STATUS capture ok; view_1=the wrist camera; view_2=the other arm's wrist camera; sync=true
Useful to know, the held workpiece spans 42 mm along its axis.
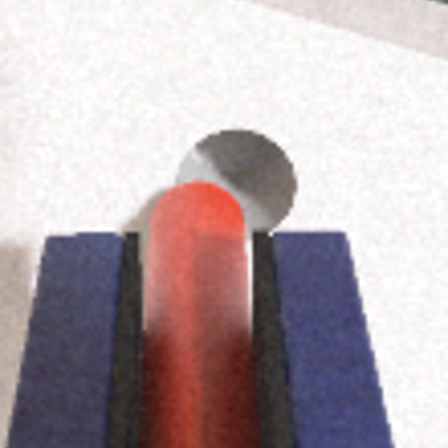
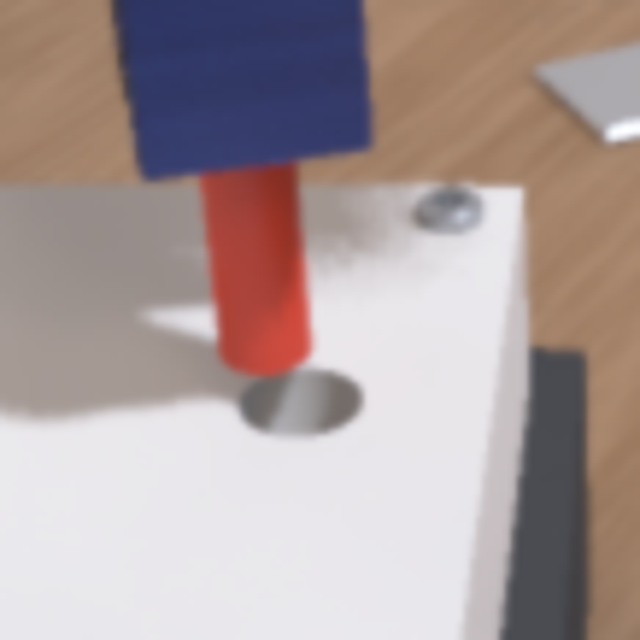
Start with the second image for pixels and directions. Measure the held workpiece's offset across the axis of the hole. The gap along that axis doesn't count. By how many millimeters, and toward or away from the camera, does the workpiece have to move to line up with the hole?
2.7 mm toward the camera.

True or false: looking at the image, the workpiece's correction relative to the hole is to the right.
True

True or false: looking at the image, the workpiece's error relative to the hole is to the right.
False
